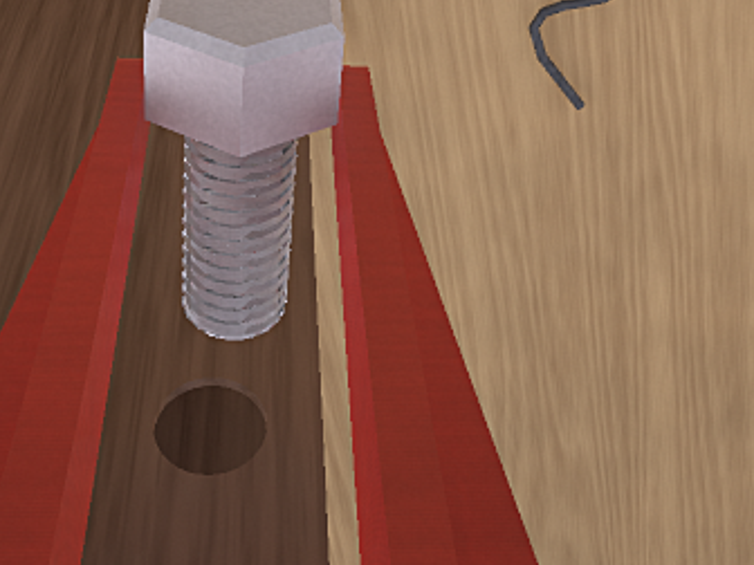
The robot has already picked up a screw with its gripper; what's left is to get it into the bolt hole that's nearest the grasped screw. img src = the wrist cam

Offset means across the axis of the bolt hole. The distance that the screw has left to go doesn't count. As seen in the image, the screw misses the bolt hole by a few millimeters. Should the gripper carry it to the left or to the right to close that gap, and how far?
To the left, 3.0 mm
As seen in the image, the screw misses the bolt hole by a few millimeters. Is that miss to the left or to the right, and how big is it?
To the right, 3.0 mm
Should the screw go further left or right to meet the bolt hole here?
left
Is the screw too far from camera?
Yes
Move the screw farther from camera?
No
